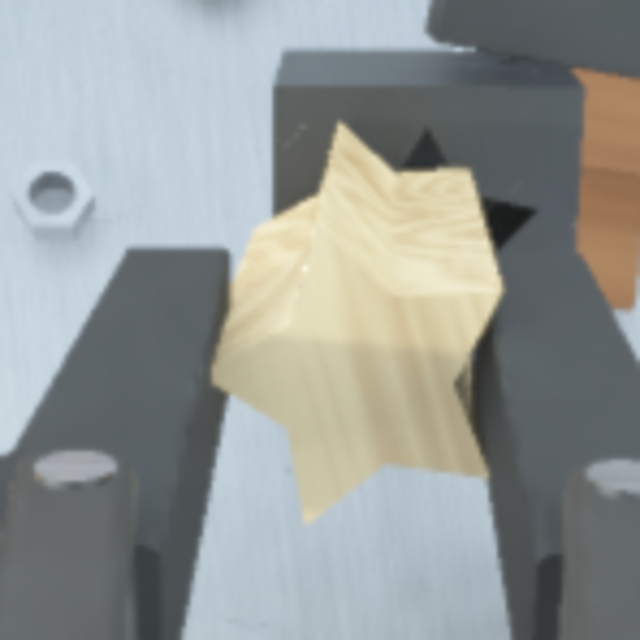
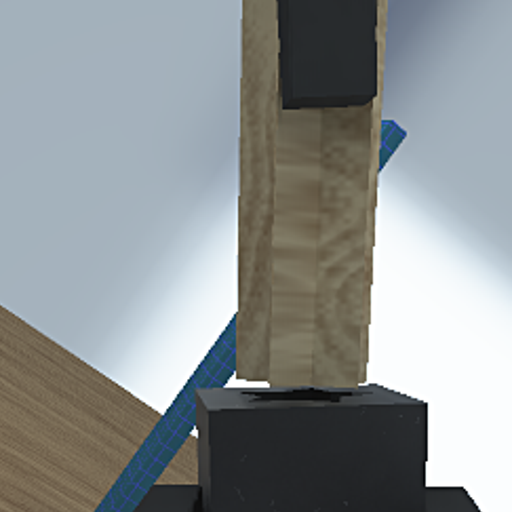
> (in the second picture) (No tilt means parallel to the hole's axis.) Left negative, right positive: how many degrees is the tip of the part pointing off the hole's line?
-2.4°
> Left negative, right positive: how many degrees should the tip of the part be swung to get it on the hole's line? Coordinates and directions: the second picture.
2.4°
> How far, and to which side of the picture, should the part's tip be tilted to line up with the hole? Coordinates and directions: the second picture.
2.4° to the right
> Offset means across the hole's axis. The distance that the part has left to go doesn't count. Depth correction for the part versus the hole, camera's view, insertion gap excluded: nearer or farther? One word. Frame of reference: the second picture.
nearer
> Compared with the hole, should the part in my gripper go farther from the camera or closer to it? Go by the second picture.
It should go closer to the camera.
